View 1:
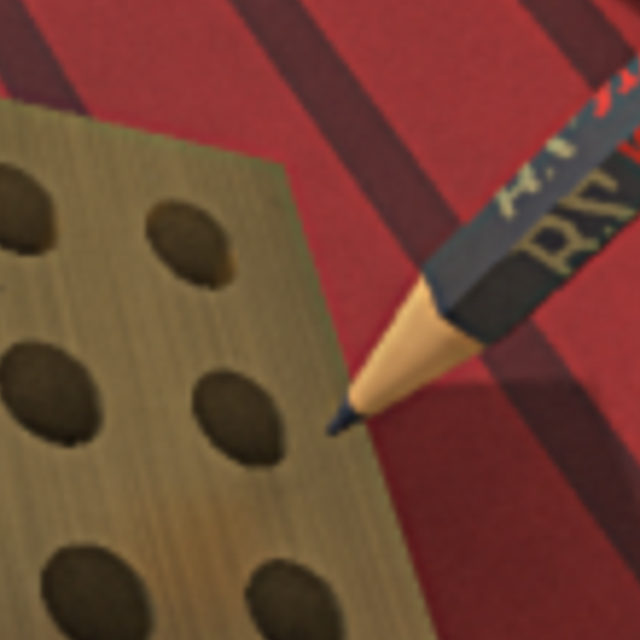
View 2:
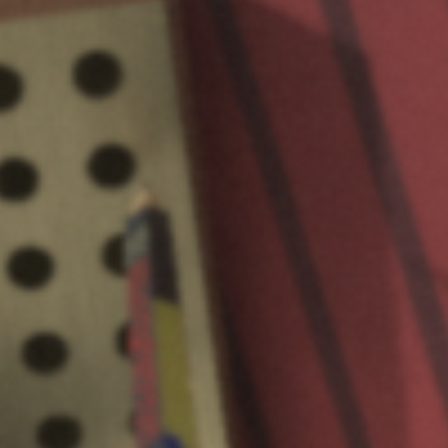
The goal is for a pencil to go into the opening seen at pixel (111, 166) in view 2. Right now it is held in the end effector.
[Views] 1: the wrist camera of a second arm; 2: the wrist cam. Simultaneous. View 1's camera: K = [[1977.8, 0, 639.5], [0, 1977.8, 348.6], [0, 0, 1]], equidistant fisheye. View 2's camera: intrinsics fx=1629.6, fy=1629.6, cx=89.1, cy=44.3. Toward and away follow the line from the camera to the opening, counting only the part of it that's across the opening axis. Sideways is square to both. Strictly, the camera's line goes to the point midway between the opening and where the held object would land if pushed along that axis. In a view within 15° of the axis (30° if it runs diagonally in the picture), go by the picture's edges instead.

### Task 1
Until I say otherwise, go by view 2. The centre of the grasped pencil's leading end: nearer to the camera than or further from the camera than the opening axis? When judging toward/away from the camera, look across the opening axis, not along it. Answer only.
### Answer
further
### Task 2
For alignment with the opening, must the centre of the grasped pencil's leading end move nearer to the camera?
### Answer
yes
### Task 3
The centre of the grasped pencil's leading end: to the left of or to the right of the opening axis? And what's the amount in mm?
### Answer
right, 5 mm
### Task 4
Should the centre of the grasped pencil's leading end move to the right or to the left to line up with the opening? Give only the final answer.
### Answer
left
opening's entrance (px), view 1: (241, 418)
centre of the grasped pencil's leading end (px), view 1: (330, 432)
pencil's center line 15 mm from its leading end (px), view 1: (457, 310)
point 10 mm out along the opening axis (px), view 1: (320, 338)
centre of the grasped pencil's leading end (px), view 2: (145, 184)
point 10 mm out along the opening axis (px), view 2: (112, 191)
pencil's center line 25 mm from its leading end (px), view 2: (151, 253)
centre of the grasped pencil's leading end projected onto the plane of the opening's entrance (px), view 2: (144, 177)
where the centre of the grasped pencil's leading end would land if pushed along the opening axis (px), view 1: (306, 456)
